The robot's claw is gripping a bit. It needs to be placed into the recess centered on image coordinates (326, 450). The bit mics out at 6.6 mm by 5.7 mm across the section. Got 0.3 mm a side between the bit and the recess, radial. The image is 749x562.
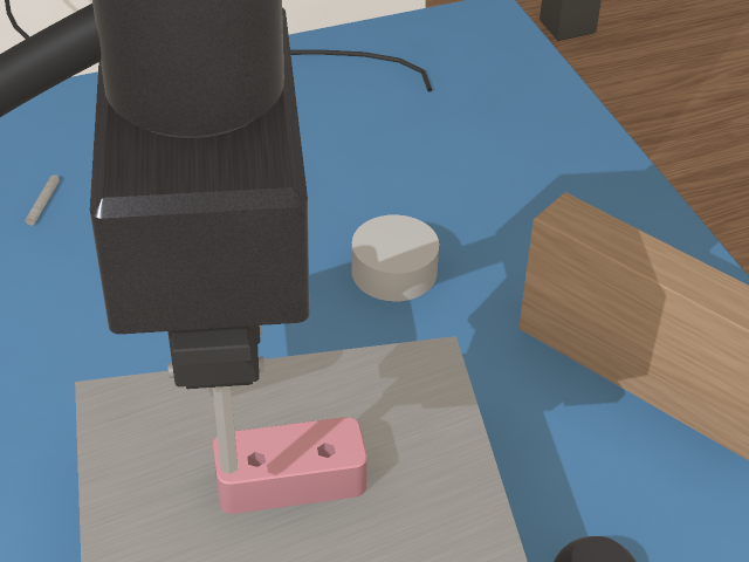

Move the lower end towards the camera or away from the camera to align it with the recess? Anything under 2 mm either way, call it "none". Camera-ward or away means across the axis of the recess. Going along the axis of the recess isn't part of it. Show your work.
Lower end at [229, 467], recess at [326, 450]
Gap along the axis ≈ 20.7 mm
Pushed straight in, it lands at [232, 504]
Its miss has a component of 48.7 px towards the camera
Scale that way ≈ 2.2 px/mm
Offset = 48.7 / 2.2 = 22.1 mm
Answer: Away

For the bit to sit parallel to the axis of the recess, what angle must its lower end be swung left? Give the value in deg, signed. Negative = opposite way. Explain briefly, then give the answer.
Lower end at [229, 467]
30 mm back along its center line: [223, 410]
If it were straight, that would be at [224, 409]
The difference has a component of 0.8 px left
At about 3.06 px/mm, that's 0.8 / 3.06 = 0.3 mm
Its top leans asin(0.3 / 30) = 1° that way, so its lower end points right
Answer: +1

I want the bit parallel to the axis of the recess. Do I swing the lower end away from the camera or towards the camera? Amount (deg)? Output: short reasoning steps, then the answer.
If it were straight, the bit would be seen about 39° from end-on
It's seen about 39° from end-on
Its top leans 39 - 39 = 0°
Answer: 0°
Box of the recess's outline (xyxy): [317, 443, 335, 457]
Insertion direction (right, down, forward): [-0.02, 0.73, 0.69]
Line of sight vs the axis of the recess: 39°
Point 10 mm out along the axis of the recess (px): [326, 432]
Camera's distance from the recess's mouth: 50.4 cm
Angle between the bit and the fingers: 1°
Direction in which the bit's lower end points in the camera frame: [-0.02, 0.73, 0.69]
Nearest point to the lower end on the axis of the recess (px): [326, 413]
